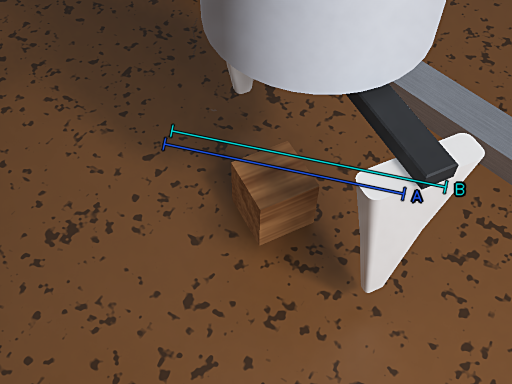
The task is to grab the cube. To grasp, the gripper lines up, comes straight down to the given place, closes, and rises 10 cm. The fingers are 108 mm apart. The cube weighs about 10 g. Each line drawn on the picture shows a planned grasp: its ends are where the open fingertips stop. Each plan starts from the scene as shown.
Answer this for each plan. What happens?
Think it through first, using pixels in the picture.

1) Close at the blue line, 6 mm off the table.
Open fingertips: (164, 144) and (403, 193)
Way in: clear.
The fingers overlap it by 20 mm from their tips.
They only catch its edge, so the first finger pushes it aside.
Answer: A finger catches its edge, and pushes it aside.

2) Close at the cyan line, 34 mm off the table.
Open fingertips: (171, 130) and (445, 187)
Way in: clear.
Between the pads: nothing. They close 8 mm short of it.
Answer: The fingers miss it, and close on air.
